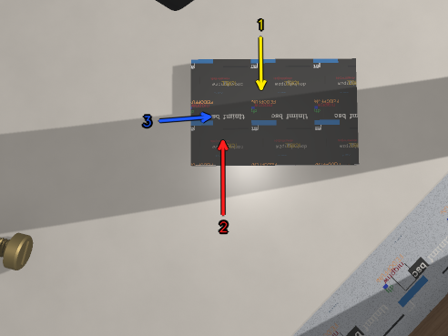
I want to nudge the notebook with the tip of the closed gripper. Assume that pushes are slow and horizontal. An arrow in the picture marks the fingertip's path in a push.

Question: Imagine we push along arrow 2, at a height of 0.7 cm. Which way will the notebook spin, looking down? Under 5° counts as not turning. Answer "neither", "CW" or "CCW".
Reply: CW
